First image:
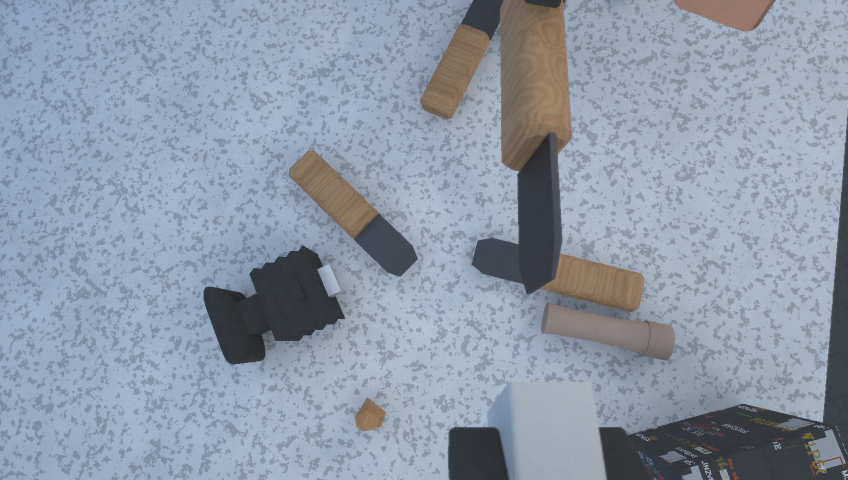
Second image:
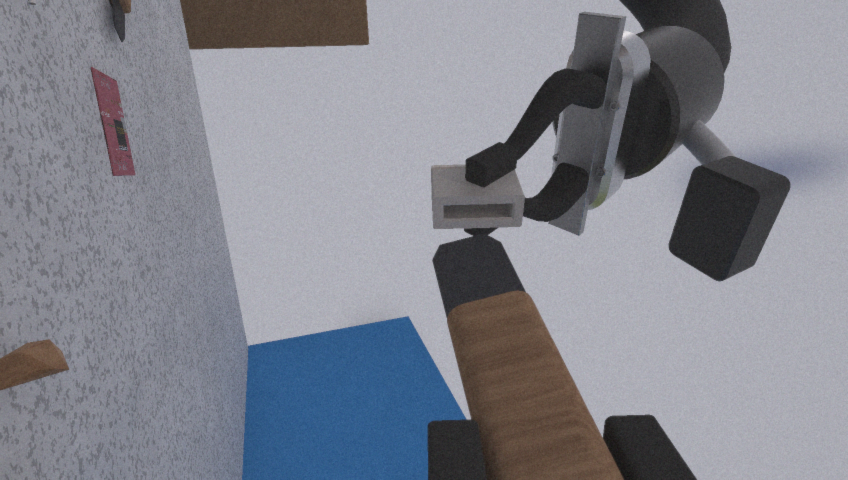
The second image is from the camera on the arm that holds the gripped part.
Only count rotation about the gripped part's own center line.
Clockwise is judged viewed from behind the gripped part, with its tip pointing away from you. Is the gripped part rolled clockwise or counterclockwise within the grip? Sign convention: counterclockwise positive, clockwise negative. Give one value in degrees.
11

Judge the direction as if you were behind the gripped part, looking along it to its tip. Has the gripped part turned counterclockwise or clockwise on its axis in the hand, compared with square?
counterclockwise

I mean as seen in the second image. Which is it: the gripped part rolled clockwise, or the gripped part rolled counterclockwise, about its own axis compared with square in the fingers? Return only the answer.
counterclockwise
